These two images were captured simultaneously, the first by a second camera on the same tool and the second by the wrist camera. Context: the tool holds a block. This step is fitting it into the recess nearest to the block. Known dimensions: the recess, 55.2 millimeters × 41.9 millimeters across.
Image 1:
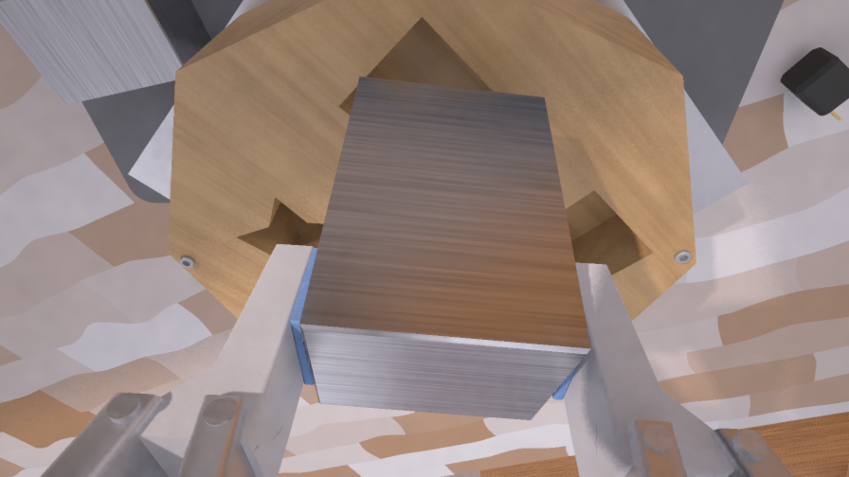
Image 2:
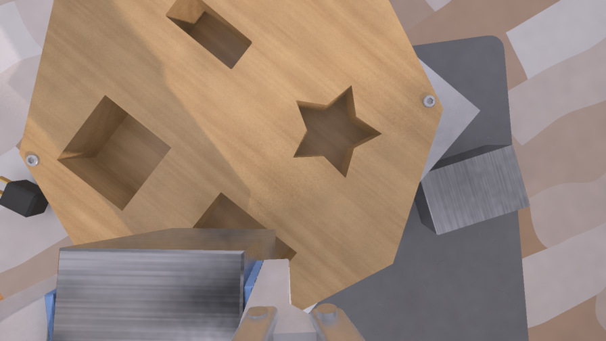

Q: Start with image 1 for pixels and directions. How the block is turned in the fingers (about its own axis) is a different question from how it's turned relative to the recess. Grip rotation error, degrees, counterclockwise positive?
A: -3°

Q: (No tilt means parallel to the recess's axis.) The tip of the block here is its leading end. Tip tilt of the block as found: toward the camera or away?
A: As found, the tip is tilted 10° toward the camera.

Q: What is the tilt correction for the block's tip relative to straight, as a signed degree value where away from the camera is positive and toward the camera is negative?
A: +10°

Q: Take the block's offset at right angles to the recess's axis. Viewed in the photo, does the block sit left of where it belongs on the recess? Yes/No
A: No

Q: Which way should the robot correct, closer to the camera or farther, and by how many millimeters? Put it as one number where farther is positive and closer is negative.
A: +2.7 mm

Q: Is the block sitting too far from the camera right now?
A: No

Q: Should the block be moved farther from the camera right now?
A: Yes

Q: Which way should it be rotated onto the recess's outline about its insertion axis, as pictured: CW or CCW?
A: CW

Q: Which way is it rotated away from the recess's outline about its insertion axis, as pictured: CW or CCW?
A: CCW
